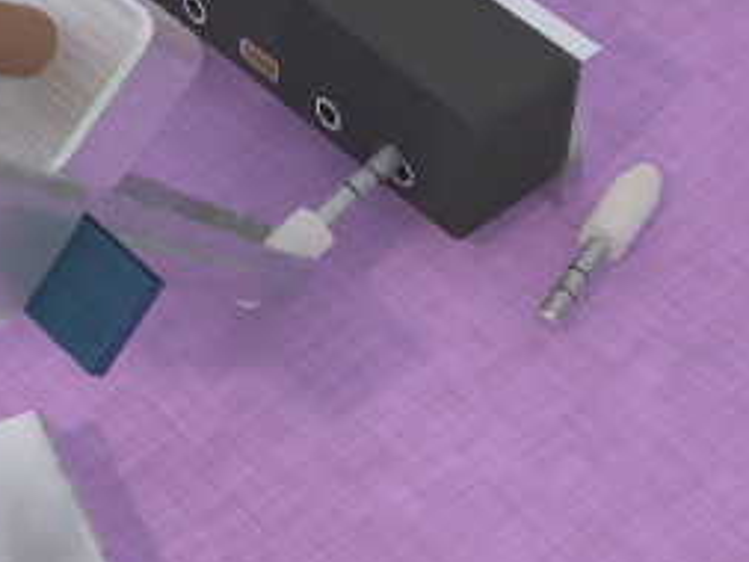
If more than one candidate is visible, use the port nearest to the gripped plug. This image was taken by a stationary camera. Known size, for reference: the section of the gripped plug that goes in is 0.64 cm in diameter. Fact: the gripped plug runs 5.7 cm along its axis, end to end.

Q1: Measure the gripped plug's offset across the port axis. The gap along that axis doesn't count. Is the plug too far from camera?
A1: No
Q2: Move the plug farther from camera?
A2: Yes
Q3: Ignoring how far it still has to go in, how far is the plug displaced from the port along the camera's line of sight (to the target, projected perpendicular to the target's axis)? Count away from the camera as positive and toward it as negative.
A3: -4 mm
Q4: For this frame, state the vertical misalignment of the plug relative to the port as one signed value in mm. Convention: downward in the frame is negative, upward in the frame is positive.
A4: +5 mm
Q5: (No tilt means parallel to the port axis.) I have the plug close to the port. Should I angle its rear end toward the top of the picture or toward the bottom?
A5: Top
